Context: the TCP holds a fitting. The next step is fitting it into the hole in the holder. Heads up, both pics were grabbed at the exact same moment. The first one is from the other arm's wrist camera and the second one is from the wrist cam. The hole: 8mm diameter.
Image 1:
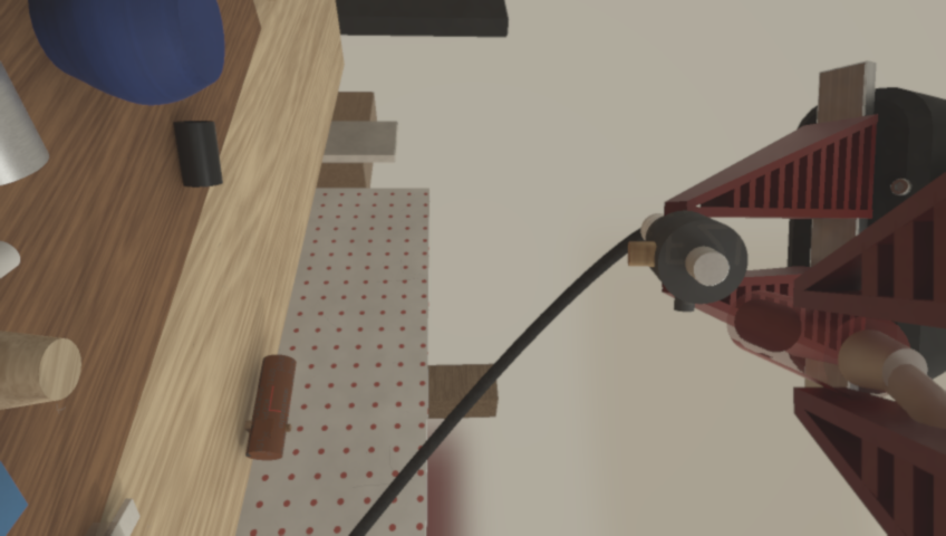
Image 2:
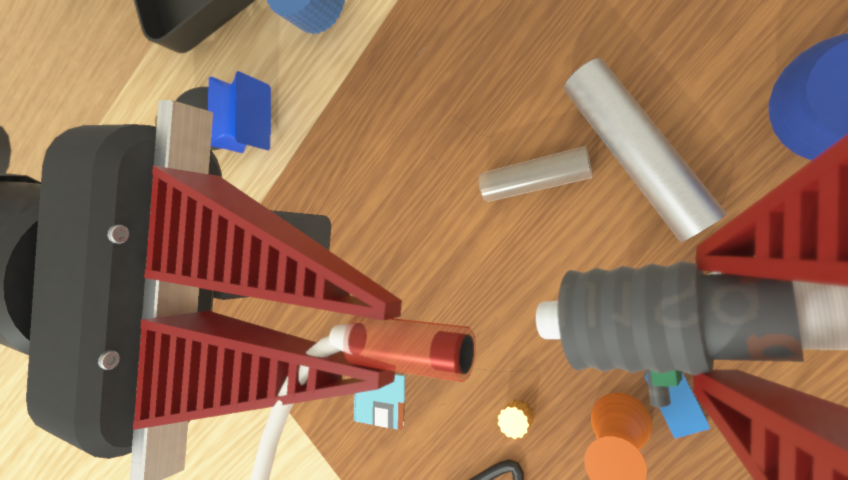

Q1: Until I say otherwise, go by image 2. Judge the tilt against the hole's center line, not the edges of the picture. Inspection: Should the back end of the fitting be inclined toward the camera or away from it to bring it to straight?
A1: The back end should be inclined 10° away from the camera.
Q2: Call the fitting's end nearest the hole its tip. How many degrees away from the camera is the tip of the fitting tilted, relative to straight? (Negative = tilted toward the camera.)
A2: 10°
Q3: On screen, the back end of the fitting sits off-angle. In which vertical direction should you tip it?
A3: Down
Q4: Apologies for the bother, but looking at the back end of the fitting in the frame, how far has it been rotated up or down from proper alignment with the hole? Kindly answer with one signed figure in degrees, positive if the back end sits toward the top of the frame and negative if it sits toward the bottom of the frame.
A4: +6°
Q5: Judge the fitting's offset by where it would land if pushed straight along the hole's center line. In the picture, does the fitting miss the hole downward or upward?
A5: It misses upward in the picture.
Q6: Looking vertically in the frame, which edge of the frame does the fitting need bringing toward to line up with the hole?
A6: The bottom edge
